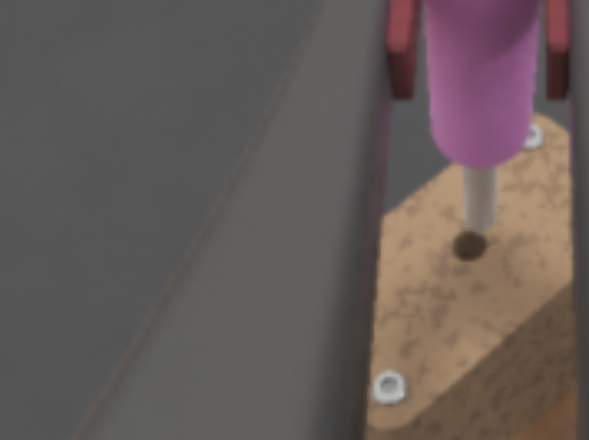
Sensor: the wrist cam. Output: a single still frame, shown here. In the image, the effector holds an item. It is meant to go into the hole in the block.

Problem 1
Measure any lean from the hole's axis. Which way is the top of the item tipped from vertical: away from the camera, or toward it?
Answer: toward

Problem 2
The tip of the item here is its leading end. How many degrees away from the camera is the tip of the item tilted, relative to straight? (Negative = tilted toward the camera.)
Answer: 14°

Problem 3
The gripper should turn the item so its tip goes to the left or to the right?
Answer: So the tip goes to the right.

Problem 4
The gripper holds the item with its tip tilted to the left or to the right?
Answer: The tip is tilted to the left.

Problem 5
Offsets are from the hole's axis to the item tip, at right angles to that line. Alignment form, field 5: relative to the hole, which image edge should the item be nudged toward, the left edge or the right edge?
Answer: Left edge
